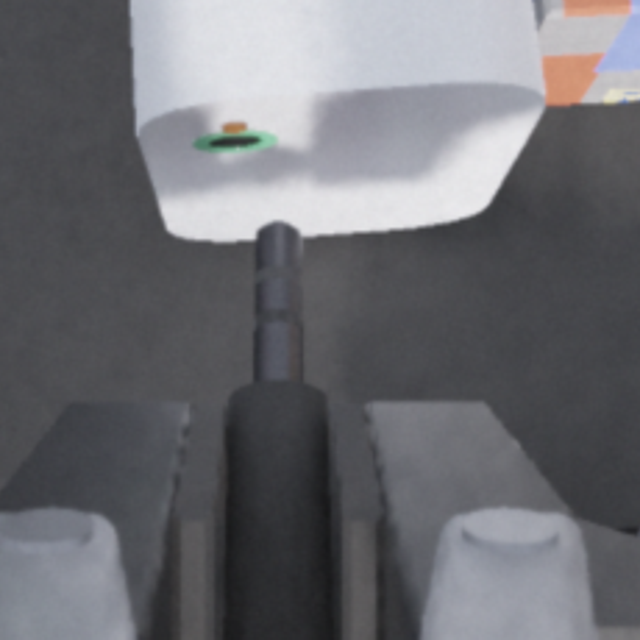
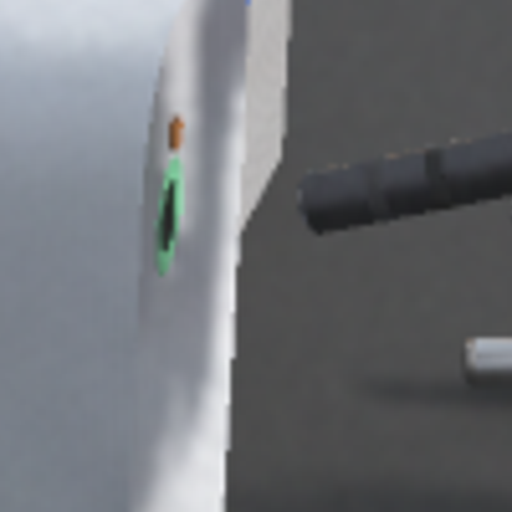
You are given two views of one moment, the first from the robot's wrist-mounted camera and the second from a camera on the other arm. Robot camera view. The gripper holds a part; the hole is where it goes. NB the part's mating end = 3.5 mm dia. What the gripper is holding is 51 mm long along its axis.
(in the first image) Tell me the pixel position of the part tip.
x=278, y=228
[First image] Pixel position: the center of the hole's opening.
x=235, y=141
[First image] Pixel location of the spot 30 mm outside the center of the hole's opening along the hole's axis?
x=264, y=555
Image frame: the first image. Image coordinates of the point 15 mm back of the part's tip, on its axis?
x=278, y=416
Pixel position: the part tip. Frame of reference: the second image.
x=304, y=205
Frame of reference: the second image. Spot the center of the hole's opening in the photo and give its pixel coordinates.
x=168, y=215
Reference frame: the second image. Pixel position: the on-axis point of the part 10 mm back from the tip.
x=475, y=170
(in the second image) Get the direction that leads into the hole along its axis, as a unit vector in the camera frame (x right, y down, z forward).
[-0.96, -0.10, 0.27]
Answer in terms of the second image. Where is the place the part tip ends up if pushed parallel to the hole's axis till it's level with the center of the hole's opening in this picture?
x=179, y=191
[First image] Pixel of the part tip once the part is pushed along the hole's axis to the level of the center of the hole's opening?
x=271, y=137
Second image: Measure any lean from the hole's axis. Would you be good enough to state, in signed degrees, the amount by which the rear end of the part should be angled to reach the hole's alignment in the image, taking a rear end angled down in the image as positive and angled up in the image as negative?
+17°
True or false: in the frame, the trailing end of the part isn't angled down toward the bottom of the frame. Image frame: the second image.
True
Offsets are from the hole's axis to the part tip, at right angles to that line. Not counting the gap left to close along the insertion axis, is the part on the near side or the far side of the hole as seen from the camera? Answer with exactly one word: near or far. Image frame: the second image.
far
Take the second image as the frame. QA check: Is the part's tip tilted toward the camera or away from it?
The tip is tilted 13° away from the camera.
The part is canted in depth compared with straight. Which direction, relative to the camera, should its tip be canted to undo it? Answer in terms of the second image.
Toward the camera
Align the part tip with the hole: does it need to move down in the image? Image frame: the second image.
Yes
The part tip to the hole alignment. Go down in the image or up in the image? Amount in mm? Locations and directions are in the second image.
1.4 mm down
